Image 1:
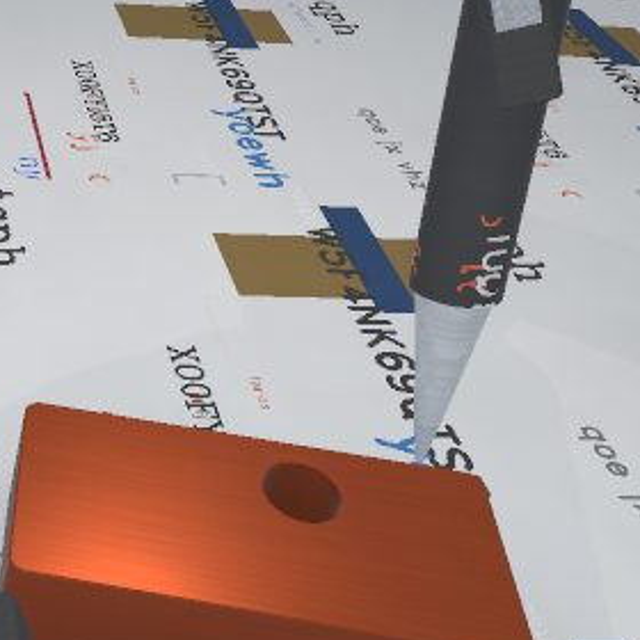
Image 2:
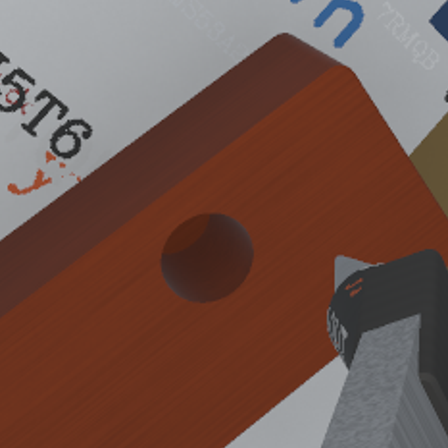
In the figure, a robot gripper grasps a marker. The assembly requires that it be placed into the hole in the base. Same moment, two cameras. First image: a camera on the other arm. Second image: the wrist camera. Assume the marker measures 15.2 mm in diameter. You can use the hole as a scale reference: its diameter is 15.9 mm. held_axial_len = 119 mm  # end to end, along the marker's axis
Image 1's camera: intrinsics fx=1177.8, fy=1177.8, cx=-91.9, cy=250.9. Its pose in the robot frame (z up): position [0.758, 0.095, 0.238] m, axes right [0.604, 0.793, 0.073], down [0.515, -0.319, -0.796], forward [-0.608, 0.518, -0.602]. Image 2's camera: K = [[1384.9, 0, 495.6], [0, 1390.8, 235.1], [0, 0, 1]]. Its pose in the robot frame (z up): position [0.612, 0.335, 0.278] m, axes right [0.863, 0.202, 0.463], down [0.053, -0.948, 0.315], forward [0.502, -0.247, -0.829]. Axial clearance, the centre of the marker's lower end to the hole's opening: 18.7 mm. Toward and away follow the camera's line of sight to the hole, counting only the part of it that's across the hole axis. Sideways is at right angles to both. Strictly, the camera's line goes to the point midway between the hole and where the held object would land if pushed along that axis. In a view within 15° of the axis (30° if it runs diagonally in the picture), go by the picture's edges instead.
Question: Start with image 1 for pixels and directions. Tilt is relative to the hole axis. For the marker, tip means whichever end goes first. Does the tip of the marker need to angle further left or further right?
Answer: Further left

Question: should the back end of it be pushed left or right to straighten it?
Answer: right

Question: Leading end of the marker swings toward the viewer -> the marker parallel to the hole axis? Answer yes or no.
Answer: No

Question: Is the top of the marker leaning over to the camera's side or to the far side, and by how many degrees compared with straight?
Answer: To the far side, 9.6 degrees.
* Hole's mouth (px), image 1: (301, 491)
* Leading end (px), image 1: (418, 460)
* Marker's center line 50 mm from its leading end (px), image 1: (472, 209)
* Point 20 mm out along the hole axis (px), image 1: (330, 421)
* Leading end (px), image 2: (339, 260)
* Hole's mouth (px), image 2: (207, 258)
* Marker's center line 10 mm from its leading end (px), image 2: (350, 274)
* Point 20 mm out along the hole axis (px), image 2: (245, 300)
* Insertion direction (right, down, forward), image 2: [-0.46, -0.31, 0.83]
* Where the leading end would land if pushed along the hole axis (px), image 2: (299, 224)
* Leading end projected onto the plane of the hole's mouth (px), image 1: (386, 526)
